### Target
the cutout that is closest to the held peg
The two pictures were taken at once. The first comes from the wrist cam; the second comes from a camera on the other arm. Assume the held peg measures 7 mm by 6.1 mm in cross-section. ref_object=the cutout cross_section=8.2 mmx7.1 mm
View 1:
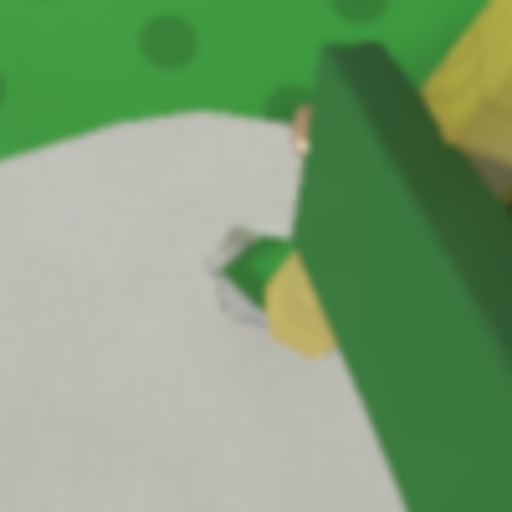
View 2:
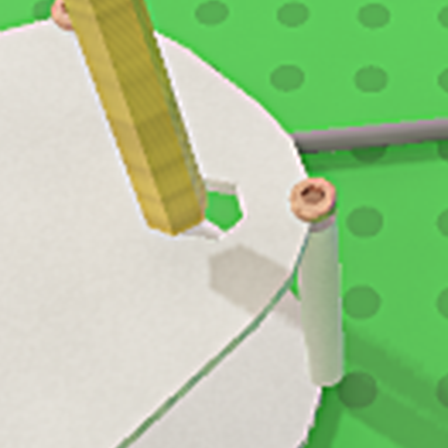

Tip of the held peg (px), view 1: [311, 311]
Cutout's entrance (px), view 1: [264, 273]
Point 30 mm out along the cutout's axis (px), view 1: [400, 167]
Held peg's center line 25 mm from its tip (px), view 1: [368, 252]
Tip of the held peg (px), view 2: [177, 210]
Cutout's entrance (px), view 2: [208, 208]
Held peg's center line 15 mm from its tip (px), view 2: [143, 114]
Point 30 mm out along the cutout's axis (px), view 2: [179, 33]
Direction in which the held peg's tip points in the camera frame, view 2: [0.09, 0.74, 0.66]
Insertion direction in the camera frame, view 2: [-0.04, 0.67, 0.74]
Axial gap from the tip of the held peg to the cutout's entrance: 5 mm
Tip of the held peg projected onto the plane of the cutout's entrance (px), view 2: [182, 235]
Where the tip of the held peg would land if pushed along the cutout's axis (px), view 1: [291, 325]
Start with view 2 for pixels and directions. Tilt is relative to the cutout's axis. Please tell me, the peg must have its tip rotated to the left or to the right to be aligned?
To the left.
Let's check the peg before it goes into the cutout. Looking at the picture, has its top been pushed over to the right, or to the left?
Left
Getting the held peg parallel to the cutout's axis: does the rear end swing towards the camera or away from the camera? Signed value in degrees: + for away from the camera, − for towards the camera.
-8
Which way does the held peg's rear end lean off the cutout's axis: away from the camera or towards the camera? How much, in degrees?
8° away
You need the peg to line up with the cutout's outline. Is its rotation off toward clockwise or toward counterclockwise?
It's off toward clockwise.
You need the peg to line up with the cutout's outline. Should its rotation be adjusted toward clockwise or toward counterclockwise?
It should be adjusted toward counterclockwise.
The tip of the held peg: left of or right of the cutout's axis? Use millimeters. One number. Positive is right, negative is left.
-3
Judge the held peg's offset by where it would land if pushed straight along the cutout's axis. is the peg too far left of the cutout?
yes
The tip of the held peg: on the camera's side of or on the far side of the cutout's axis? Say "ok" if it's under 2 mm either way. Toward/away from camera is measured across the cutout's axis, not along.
Camera's side
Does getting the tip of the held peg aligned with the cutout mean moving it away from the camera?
Yes
